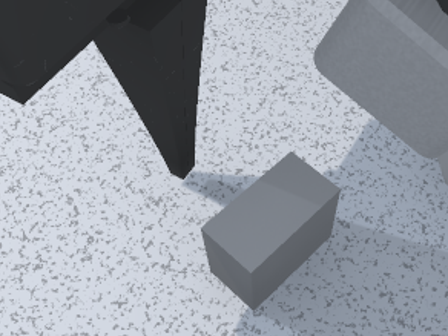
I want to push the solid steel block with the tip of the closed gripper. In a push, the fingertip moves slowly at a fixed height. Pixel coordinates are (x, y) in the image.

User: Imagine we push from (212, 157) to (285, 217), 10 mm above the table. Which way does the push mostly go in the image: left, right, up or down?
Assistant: right

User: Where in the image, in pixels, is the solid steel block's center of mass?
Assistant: (272, 232)

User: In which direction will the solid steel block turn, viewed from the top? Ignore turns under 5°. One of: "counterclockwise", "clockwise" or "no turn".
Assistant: clockwise
